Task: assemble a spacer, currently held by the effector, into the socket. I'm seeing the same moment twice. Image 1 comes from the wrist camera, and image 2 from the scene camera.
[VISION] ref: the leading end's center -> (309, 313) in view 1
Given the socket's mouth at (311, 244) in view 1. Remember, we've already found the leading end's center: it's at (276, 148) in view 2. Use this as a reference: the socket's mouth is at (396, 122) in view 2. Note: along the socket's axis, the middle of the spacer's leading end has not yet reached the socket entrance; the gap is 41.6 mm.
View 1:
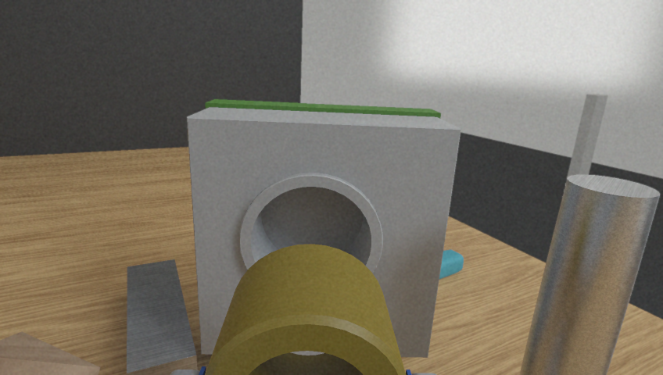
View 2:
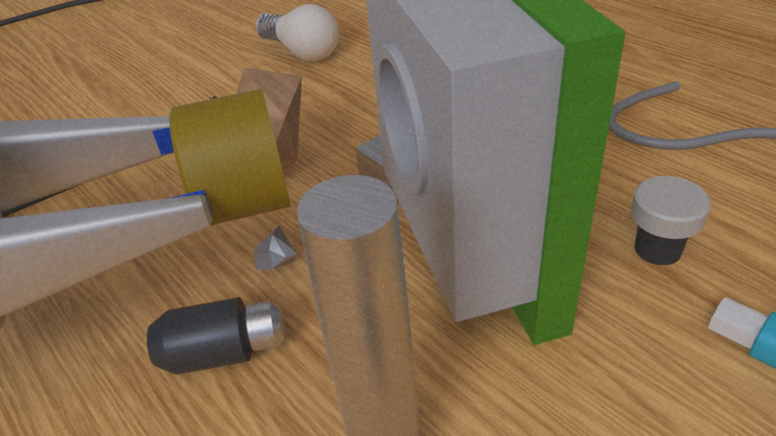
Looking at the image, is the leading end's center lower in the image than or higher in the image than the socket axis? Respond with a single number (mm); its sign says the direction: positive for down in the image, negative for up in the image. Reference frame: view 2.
-0.1
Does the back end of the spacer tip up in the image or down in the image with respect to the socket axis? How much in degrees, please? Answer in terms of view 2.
0°
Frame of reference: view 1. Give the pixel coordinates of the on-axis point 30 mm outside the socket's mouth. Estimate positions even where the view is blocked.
(309, 289)
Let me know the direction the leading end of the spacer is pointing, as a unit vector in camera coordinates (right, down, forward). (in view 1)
[-0.03, -0.30, 0.95]
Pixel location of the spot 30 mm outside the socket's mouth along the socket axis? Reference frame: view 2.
(310, 141)
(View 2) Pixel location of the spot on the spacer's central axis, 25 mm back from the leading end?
(200, 165)
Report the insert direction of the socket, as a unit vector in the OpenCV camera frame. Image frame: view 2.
[0.96, -0.24, 0.15]
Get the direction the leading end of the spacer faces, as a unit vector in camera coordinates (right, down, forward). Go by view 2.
[0.96, -0.24, 0.15]
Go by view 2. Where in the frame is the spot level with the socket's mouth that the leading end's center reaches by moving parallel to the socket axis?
(396, 121)
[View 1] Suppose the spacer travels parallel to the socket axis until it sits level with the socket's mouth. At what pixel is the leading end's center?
(311, 243)
